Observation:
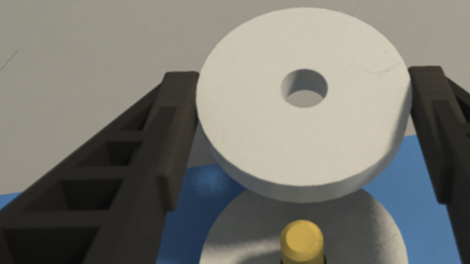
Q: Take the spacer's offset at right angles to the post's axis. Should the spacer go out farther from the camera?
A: No
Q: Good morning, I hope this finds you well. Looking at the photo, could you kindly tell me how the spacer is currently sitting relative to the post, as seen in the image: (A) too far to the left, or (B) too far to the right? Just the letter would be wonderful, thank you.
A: B
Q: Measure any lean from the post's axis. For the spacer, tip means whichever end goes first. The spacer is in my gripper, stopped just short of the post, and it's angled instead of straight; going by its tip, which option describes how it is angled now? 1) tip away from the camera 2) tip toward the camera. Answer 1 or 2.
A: 1
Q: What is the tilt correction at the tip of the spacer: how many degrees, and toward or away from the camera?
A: 2° toward the camera
